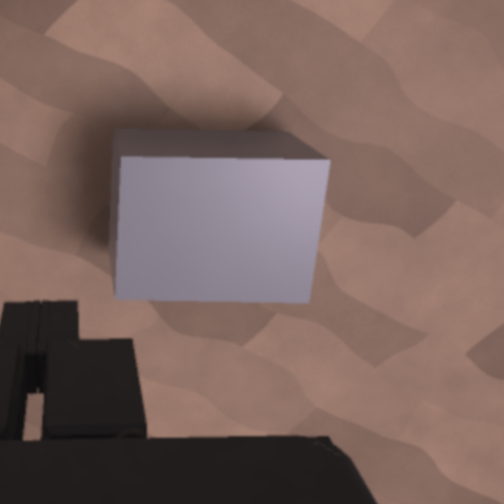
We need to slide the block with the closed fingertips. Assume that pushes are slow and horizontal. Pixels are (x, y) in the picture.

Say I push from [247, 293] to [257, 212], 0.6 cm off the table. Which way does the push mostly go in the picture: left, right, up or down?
up

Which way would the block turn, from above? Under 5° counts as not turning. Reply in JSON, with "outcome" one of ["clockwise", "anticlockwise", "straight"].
{"outcome": "anticlockwise"}
